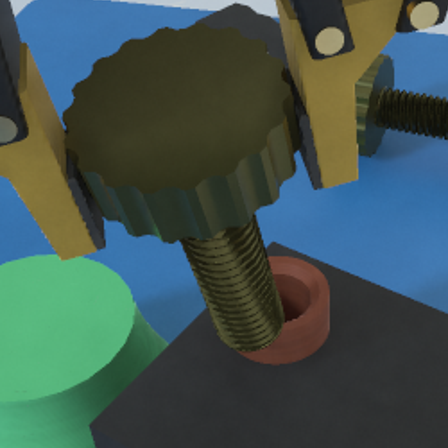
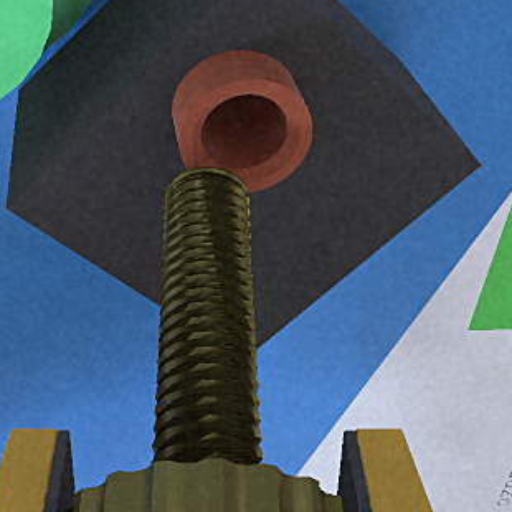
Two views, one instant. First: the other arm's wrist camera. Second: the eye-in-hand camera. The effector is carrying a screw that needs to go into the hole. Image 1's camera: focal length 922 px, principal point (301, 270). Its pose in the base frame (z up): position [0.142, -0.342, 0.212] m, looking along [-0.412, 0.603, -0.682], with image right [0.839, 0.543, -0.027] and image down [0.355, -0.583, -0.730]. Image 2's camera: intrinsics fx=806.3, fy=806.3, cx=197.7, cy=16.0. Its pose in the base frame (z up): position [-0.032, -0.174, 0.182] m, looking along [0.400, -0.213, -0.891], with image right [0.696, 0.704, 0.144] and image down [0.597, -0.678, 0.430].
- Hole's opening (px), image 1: (275, 292)
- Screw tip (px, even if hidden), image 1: (250, 323)
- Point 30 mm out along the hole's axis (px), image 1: (269, 192)
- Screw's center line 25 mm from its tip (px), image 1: (229, 260)
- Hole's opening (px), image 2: (246, 138)
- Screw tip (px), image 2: (206, 193)
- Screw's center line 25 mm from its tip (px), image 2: (207, 309)
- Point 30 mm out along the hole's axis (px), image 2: (284, 248)
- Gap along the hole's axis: 0.0018 m
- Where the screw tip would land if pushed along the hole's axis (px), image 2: (205, 187)
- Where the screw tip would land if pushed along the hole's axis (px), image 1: (251, 328)
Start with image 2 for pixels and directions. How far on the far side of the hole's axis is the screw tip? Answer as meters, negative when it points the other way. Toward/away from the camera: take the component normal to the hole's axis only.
+0.0082
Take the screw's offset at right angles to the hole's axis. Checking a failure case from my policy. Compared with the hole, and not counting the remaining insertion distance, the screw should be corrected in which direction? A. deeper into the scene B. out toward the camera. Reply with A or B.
B
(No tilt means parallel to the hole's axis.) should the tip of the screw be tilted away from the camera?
yes
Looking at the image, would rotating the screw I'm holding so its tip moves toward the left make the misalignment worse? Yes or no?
No
